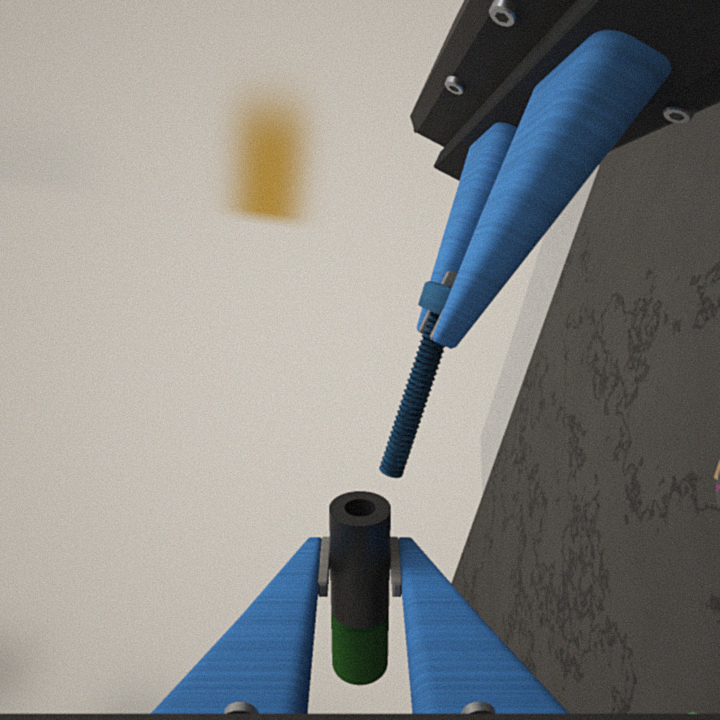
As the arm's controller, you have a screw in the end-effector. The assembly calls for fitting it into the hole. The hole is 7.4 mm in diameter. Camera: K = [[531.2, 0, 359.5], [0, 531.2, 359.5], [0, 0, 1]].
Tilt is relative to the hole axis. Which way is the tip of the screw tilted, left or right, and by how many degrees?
Left, 16 degrees

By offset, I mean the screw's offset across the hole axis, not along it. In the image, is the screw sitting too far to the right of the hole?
Yes

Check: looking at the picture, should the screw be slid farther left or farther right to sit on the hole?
Farther left

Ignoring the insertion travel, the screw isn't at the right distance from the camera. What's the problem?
It's too far from the camera.

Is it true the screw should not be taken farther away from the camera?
Yes

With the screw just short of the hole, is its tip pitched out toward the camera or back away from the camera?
Out toward the camera
